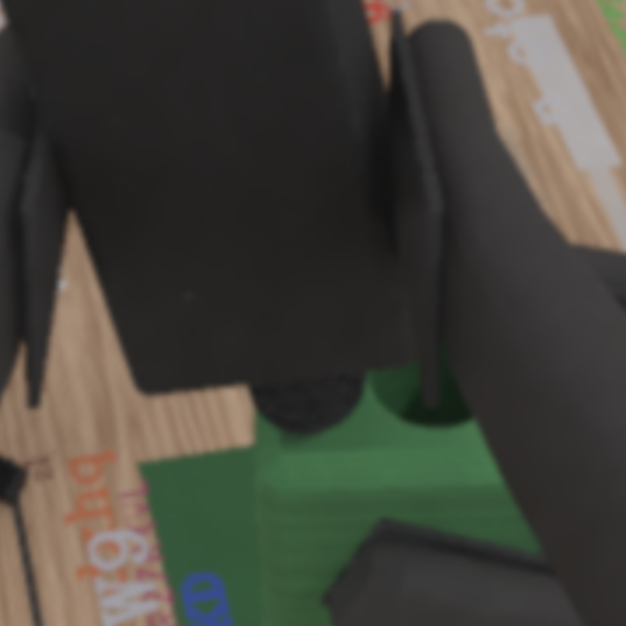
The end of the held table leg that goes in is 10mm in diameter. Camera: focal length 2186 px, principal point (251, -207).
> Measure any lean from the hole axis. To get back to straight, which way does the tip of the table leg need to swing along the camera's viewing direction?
Toward the camera
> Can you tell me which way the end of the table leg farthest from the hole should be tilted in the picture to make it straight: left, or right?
Right
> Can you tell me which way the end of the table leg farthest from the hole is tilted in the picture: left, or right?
Left
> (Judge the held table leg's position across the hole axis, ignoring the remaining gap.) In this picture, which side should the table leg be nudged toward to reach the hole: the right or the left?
It should be nudged toward the right.
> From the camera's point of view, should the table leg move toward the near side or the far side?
Toward the far side.
